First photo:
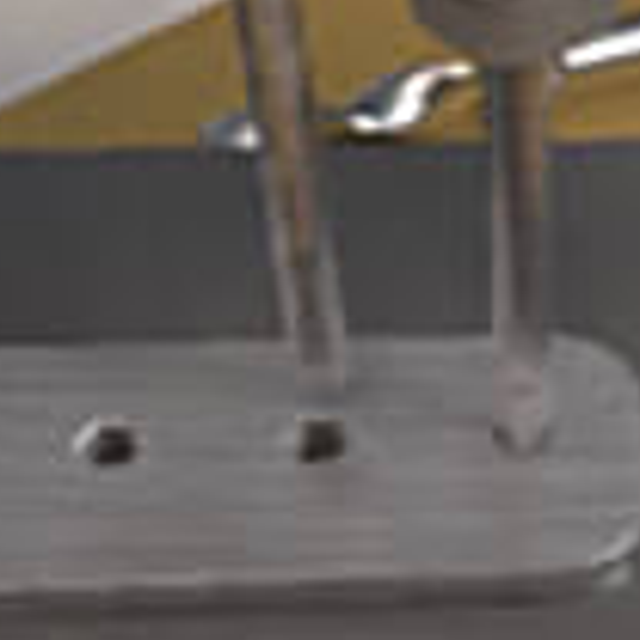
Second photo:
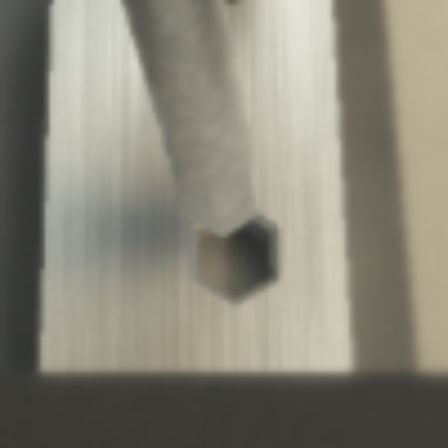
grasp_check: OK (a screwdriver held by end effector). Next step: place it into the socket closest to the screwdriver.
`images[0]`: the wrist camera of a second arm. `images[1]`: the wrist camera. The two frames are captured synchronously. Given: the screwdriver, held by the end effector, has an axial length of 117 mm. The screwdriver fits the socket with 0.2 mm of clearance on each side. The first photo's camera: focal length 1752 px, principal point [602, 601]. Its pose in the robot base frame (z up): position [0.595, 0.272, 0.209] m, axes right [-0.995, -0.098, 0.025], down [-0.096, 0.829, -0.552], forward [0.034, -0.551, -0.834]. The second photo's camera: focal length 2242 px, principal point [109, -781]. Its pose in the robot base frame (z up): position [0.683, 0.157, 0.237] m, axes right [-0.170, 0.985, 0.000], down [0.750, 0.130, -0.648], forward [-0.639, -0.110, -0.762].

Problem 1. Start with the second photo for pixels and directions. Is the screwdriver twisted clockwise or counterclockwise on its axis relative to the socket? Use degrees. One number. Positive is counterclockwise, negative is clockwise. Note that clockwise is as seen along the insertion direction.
1

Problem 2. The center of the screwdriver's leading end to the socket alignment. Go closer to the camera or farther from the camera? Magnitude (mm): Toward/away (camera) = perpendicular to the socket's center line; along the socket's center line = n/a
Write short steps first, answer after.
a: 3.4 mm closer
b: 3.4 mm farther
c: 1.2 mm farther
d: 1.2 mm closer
The second photo: tip at [221, 195], socket at [235, 251]
The first photo: tip at [322, 377], socket at [318, 437]
Let g be the gap along the axis, d the offset away from the second photo's camera, and s the offset to the right in the second photo
s ≈ -1.5 mm
In the second photo it looks 3.4 mm out along the axis: 0.27 g + 0.96 d + 0.01 s = 3.4
In the first photo it looks 6.1 mm out along the axis: 0.64 g - 0.24 d - 0.73 s = 6.1
Solving: g = 8.3 mm, d = 1.2 mm
Answer: d

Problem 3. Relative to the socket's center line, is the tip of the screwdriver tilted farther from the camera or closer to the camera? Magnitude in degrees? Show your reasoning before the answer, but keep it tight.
If it were straight, the screwdriver would be seen about 17° from end-on
It's seen about 17° from end-on
Its tail end leans 17 - 17 = 0°
Answer: 0°

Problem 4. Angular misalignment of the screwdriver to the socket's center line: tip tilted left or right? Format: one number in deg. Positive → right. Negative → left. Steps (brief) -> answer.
Tip at [221, 195]
30 mm back along its center line: [183, 41]
If it were straight, that would be at [240, 39]
The difference has a component of 56.3 px left
At about 16.52 px/mm, that's 56.3 / 16.52 = 3.4 mm
Its tail end leans asin(3.4 / 30) = 7° that way, so its tip points right
Answer: 7
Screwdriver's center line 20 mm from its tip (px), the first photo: [300, 221]
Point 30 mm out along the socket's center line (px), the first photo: [282, 235]
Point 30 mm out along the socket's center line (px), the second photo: [255, 110]
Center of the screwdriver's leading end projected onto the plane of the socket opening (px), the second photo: [217, 231]
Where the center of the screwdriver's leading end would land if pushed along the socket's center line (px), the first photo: [331, 428]
